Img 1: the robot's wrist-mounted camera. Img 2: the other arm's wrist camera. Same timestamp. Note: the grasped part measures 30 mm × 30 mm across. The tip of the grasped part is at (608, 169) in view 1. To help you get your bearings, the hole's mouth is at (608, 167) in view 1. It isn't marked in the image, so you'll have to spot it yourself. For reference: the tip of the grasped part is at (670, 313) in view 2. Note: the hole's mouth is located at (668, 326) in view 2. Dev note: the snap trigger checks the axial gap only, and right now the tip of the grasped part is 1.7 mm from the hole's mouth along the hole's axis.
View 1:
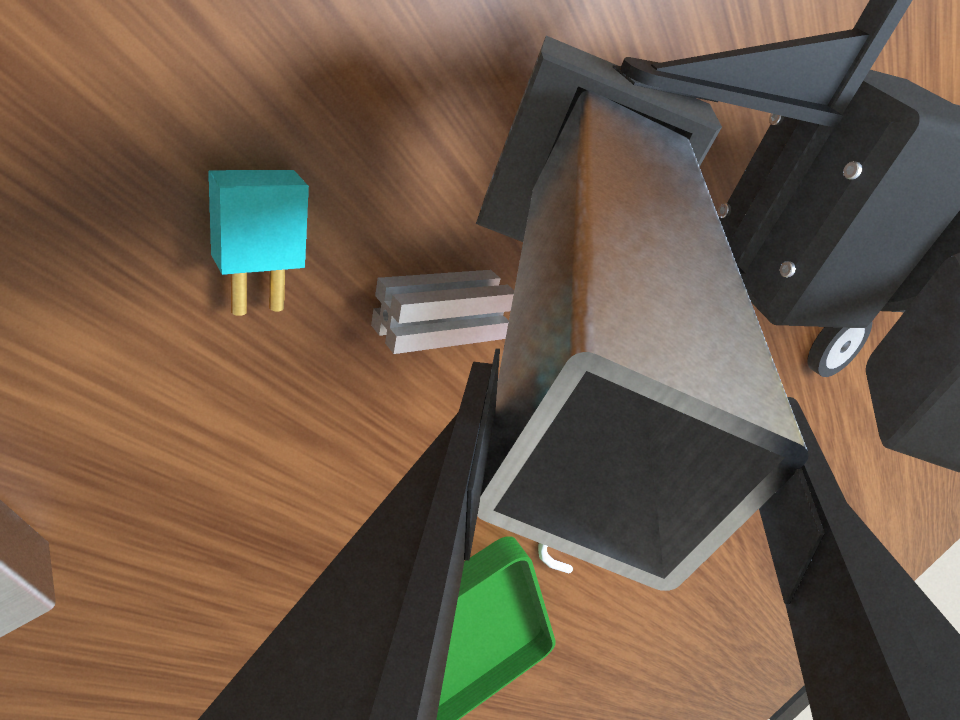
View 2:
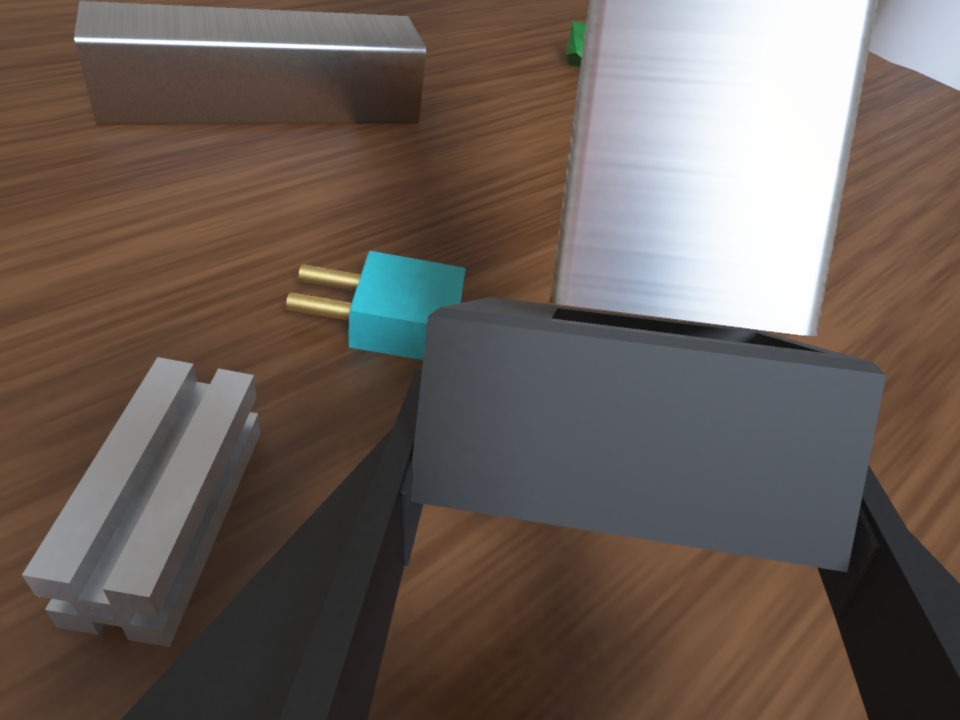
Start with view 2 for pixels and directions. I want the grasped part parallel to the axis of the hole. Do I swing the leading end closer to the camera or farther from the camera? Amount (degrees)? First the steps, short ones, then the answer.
Leading end at (670, 313)
30 mm back along its center line: (706, 80)
If it were straight, that would be at (706, 80)
The difference has a component of 0.0 px closer to the camera
At about 2.31 px/mm, that's 0.0 / 2.31 = 0.0 mm
Its back end leans asin(0.0 / 30) = 0° that way
So: 0°
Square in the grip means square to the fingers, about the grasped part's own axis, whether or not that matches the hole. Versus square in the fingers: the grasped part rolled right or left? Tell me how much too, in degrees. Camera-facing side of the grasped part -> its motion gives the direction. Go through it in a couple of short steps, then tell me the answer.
Across its leading end, its midline runs from (558, 300) to (788, 328)
Square in the fingers, that would run from (562, 301) to (772, 325)
So it's rolled about 21° left
So: left, 21°
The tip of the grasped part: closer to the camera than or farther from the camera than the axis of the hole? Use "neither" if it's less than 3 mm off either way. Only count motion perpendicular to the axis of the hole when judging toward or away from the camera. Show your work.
View 2: leading end at (670, 313), hole at (668, 326)
View 1: leading end at (608, 169), hole at (608, 167)
Let g be the gap along the axis, d the offset away from view 2's camera, and s the offset to the right in view 2
s ≈ 0.0 mm
In view 2 it looks 1.7 mm out along the axis: 1.0 g + 0.05 d = 1.7
In view 1 it looks 0.1 mm across the axis (right is positive): -0.8 d + 0.6 s = 0.1
Solving: g = 1.7 mm, d = -0.1 mm
So: neither
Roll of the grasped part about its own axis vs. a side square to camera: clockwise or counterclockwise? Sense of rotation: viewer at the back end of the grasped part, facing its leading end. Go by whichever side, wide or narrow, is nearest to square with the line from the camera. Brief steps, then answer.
Across its leading end, its midline runs from (558, 300) to (788, 328)
Square to the camera, that would run from (559, 299) to (790, 329)
So it's rolled about 4° counterclockwise
So: counterclockwise
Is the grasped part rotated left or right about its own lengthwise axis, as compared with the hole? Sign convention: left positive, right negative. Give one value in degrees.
+4
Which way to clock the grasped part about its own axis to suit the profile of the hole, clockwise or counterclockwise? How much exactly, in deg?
counterclockwise, 4°
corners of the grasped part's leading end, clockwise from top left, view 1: (584, 87), (694, 141), (630, 242), (529, 195)
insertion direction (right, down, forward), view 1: [0.13, -0.57, 0.81]
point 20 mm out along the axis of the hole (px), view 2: (691, 174)
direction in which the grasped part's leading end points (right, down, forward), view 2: [-0.12, 0.98, 0.13]
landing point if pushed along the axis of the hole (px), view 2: (668, 326)
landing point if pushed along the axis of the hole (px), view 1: (608, 167)
